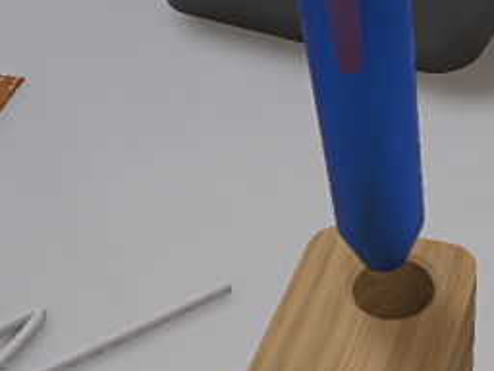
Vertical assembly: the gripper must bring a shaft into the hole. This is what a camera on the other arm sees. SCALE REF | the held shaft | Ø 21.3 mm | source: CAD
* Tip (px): (384, 253)
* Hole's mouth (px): (393, 284)
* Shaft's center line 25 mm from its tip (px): (375, 181)
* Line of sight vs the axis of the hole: 43°
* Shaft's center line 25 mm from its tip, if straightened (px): (379, 176)
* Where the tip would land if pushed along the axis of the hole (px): (386, 284)
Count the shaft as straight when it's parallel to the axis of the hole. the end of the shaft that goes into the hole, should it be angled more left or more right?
left
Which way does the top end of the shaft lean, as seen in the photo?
Left
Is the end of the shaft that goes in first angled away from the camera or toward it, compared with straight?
away
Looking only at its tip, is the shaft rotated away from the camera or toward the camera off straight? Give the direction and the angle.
Away from the camera, 4°
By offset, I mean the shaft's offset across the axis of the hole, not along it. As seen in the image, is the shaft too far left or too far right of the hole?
Too far left
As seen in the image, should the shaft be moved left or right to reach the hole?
Right
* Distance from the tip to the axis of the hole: 1.7 mm
